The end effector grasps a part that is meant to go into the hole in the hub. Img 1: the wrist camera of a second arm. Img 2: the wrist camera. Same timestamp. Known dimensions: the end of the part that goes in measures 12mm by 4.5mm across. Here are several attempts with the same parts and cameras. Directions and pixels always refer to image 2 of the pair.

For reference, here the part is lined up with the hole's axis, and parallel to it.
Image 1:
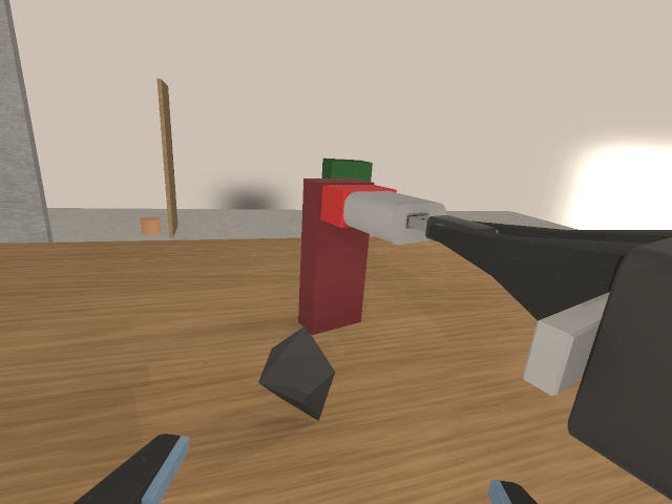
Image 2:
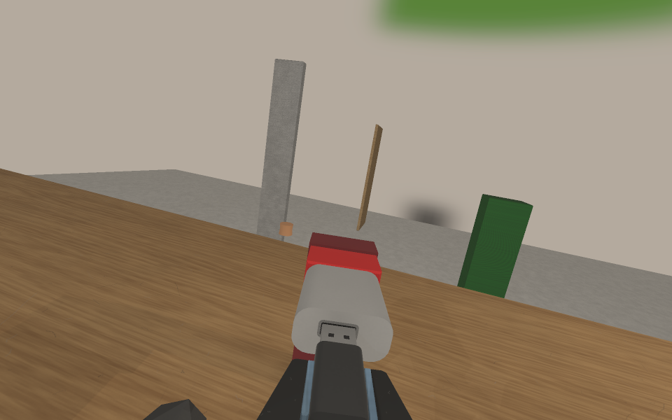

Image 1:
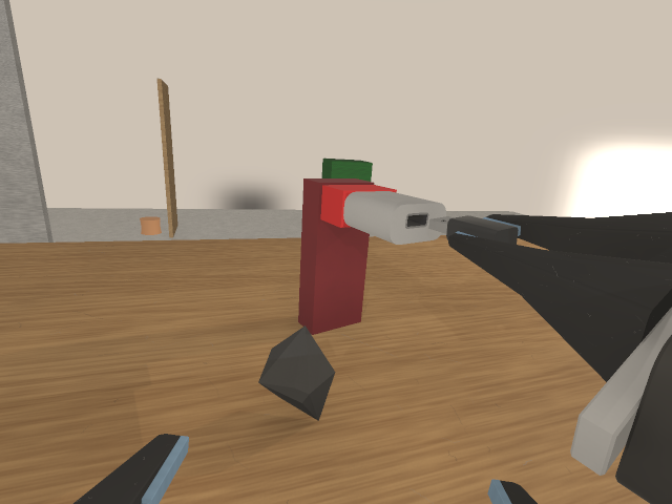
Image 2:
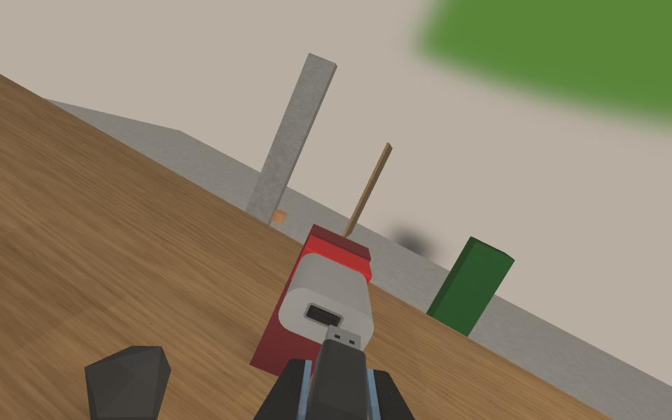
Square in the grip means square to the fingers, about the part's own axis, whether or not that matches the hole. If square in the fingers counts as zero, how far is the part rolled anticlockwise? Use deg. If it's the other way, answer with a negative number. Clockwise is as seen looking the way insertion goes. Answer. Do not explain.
-11
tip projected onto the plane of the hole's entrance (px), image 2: (343, 325)
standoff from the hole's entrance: 6 mm

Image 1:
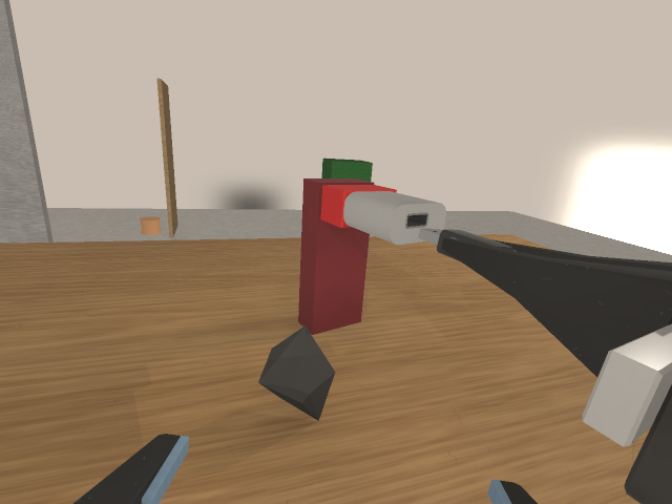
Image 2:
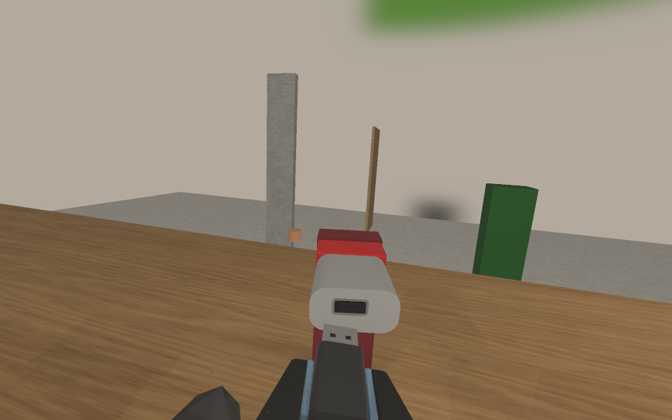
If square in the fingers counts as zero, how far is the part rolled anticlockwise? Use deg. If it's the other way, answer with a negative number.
0
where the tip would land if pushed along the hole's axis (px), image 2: (339, 313)
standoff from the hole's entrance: 12 mm

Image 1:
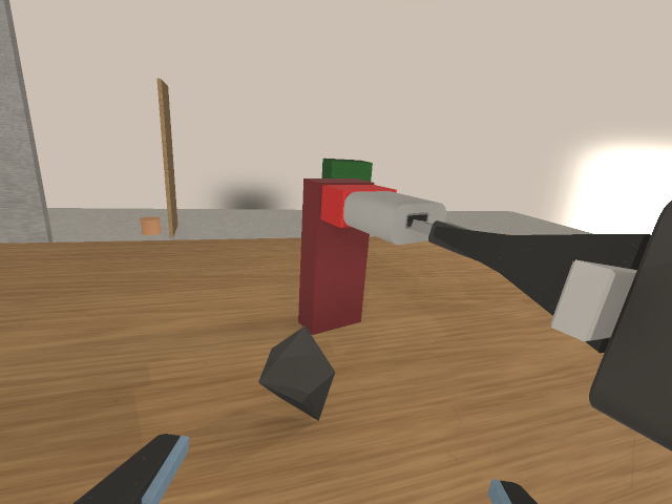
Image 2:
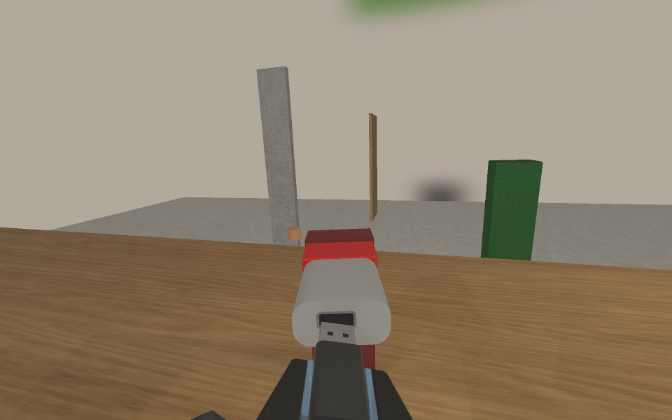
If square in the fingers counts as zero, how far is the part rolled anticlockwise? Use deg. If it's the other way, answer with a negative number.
0
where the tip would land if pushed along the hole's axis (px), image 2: (336, 324)
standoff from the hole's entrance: 2 mm

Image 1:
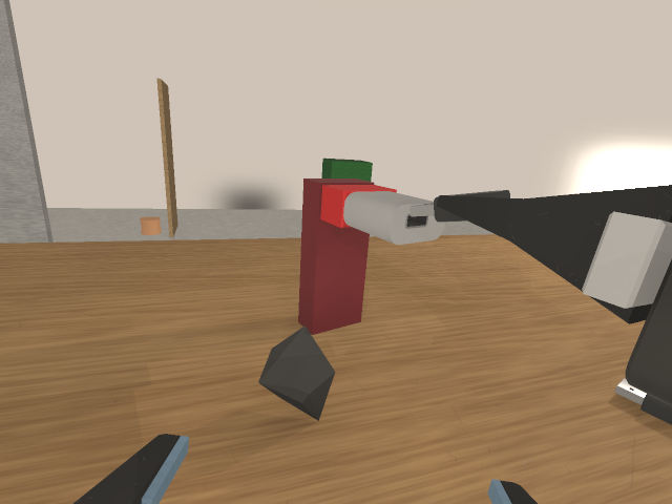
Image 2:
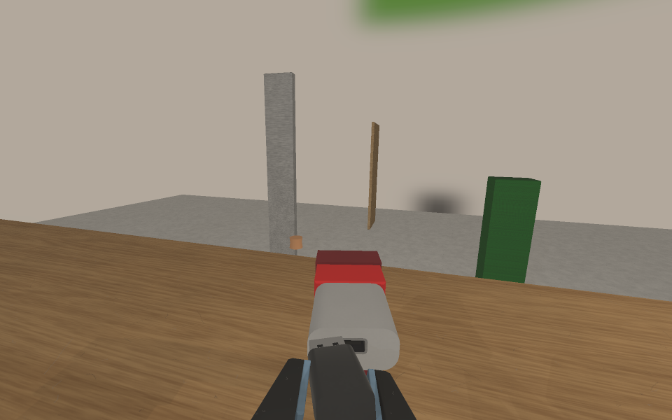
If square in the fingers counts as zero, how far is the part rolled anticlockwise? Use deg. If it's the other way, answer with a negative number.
12
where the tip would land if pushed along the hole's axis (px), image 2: (326, 330)
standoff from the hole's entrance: 8 mm

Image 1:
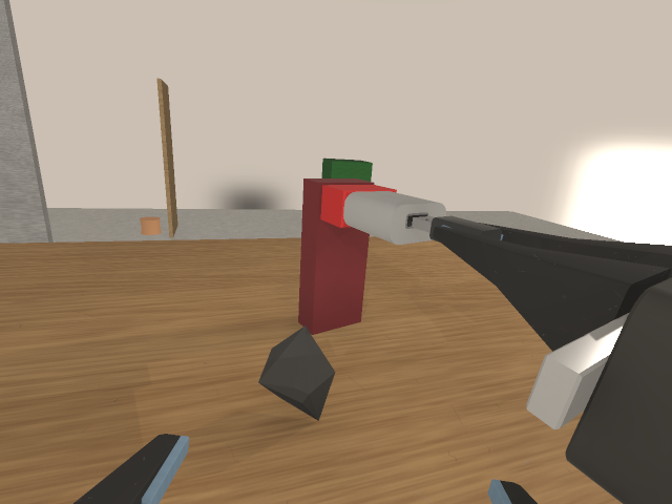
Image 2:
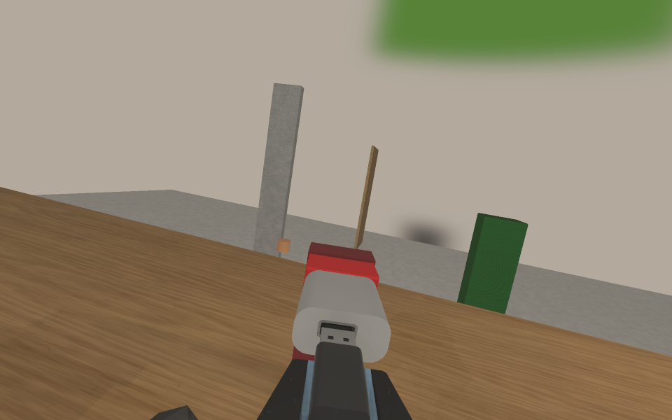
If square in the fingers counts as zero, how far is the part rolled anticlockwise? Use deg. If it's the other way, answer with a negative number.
0
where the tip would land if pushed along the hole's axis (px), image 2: (337, 330)
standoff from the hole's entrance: 3 mm
